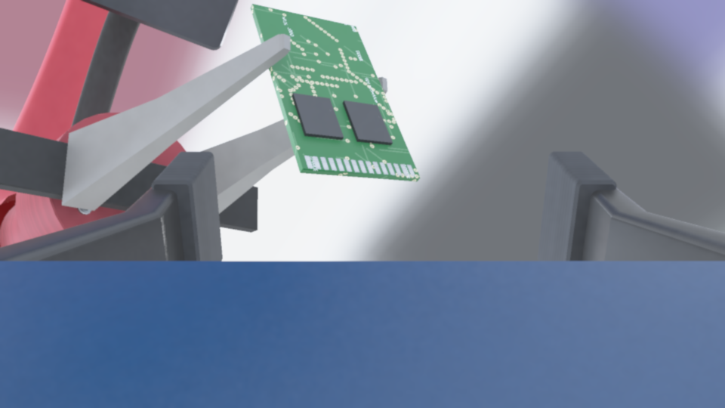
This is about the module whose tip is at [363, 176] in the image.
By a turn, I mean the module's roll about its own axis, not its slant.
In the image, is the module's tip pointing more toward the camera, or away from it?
toward
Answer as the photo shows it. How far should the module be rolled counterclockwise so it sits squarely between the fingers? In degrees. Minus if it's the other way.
-13
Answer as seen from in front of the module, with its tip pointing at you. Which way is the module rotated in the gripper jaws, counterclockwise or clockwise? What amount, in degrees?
counterclockwise, 13 degrees
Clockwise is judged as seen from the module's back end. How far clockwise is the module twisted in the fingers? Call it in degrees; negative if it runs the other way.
+13
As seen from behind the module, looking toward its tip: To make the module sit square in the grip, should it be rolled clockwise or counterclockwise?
counterclockwise
